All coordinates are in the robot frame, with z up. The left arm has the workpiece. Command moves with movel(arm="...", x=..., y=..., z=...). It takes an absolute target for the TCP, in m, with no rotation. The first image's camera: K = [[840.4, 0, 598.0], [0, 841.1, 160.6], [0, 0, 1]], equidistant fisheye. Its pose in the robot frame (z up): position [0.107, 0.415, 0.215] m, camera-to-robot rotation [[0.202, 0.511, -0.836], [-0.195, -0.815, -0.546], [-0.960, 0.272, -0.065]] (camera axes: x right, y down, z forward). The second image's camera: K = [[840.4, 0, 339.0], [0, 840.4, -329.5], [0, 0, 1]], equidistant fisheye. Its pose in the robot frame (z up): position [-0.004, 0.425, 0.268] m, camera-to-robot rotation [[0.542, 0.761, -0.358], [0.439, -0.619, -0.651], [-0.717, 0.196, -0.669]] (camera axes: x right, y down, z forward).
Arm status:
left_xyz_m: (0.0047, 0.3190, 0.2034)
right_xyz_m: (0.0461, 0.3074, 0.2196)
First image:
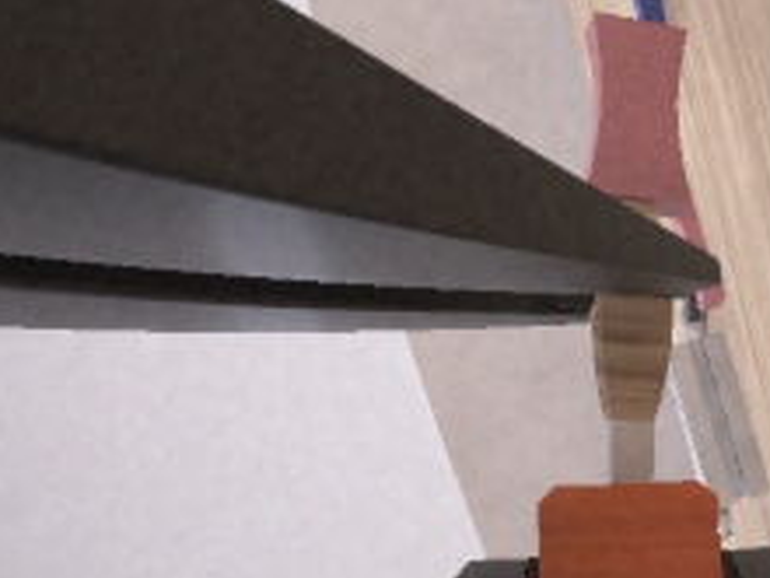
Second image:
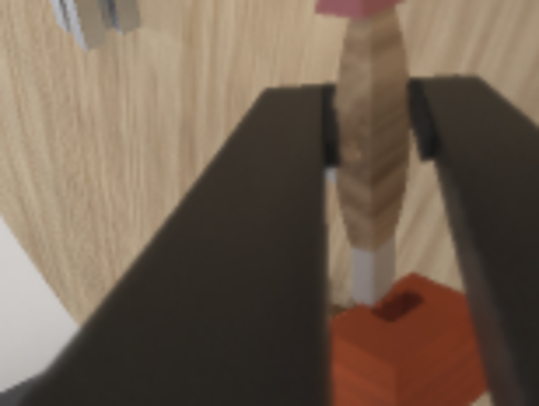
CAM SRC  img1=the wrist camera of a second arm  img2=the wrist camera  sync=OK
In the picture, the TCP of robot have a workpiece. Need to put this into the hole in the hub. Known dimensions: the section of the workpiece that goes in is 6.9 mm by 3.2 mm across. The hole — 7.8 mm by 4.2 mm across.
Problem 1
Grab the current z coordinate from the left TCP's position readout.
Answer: 0.2034 m
